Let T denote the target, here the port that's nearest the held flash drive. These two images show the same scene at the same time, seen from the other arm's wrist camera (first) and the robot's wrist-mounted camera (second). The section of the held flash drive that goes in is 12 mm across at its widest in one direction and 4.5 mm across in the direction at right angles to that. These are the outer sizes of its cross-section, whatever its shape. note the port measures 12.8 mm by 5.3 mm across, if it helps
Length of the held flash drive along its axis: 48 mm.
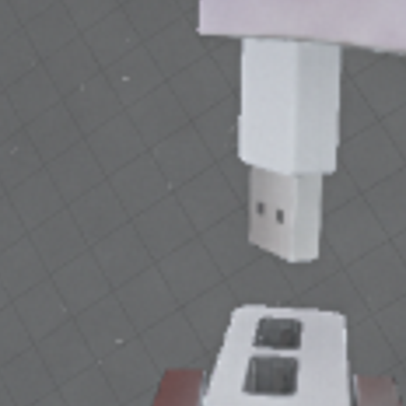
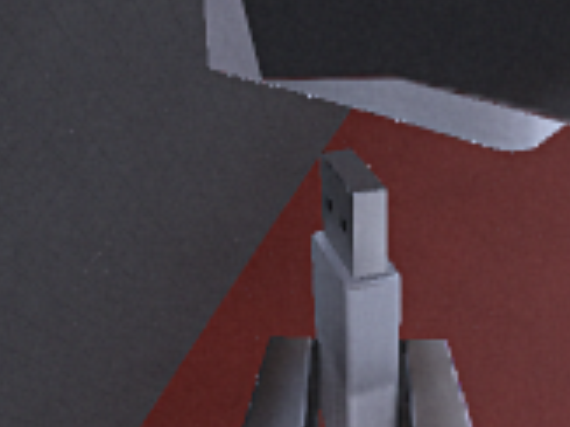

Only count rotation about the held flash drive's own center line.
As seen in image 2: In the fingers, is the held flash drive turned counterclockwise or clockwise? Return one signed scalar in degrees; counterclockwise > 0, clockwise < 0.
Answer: +21
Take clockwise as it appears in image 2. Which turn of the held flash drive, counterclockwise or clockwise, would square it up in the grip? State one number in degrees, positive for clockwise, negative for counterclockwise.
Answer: +21
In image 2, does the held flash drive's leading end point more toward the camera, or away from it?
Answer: toward
